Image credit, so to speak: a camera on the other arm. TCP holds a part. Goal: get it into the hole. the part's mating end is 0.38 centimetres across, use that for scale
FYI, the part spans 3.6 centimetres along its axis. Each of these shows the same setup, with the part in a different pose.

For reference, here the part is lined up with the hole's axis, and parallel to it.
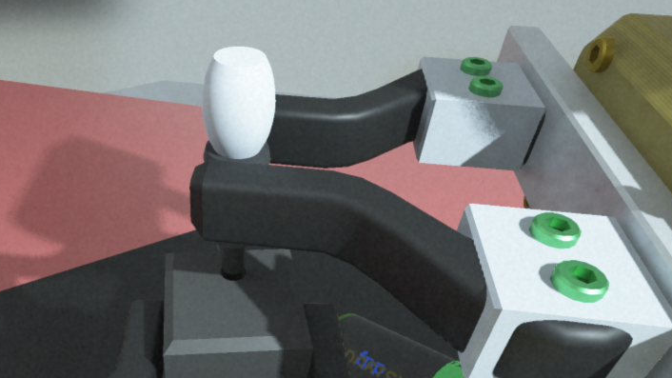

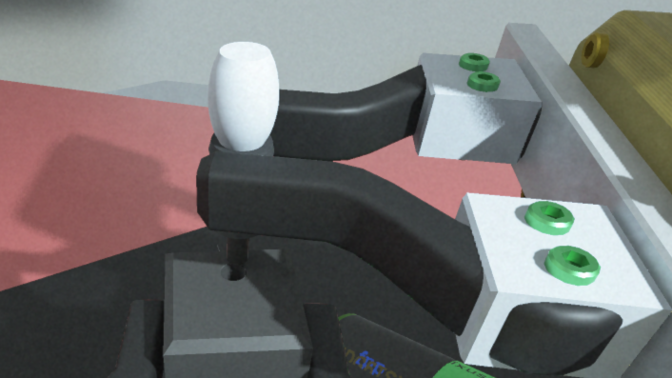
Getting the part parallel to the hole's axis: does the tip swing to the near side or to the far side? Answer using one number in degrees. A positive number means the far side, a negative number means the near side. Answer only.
0
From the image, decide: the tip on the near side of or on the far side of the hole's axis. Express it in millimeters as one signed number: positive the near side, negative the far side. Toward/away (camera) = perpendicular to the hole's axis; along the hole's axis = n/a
-2.7

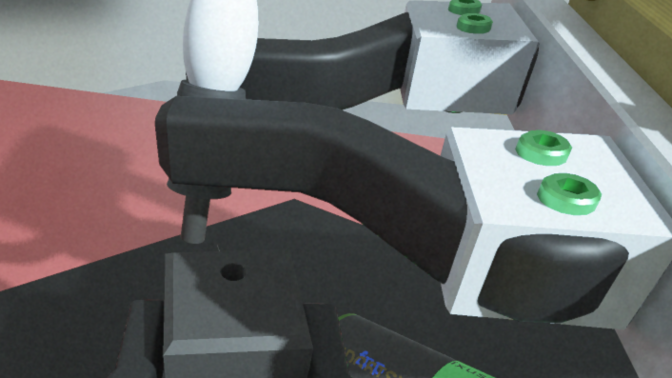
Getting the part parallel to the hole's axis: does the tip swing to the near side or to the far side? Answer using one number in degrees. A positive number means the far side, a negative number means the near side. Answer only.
17
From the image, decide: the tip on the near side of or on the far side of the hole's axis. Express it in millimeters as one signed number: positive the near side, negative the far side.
2.9

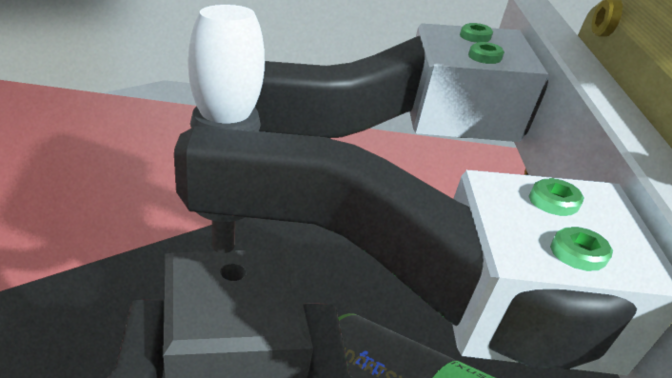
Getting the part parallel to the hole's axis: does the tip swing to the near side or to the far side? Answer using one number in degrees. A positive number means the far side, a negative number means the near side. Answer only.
2
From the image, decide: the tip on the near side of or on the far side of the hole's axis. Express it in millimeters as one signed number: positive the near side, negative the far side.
0.7

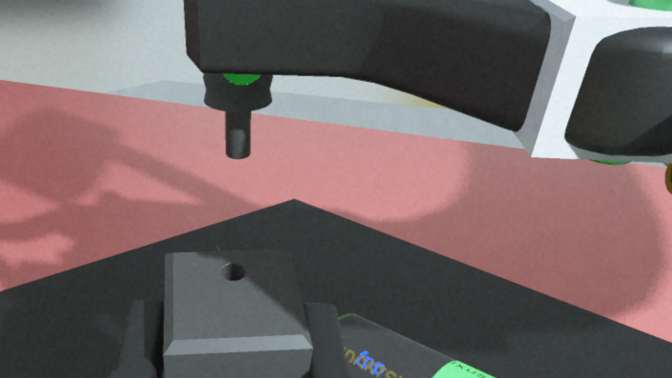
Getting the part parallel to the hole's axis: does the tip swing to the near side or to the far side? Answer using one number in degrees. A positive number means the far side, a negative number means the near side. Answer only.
6
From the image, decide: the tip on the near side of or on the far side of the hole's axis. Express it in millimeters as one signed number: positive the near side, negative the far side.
-3.2

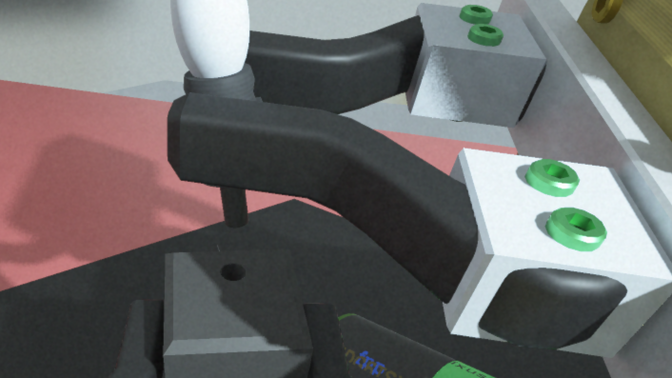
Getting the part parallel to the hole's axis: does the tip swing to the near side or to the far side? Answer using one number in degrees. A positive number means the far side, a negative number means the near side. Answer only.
9
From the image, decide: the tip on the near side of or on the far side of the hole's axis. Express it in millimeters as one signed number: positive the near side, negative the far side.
1.1

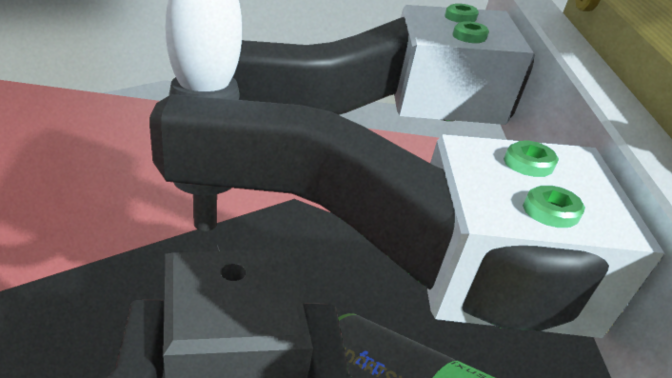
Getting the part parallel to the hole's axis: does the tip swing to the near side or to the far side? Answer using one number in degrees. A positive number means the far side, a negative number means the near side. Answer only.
4
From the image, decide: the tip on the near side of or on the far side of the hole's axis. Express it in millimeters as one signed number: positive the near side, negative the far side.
-0.9

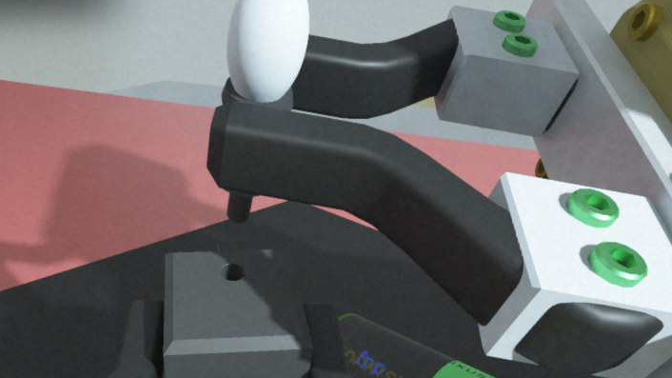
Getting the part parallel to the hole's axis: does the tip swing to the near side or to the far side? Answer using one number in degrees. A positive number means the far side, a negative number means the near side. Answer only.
-6
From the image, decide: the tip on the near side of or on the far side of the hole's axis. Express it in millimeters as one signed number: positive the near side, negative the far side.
-2.7
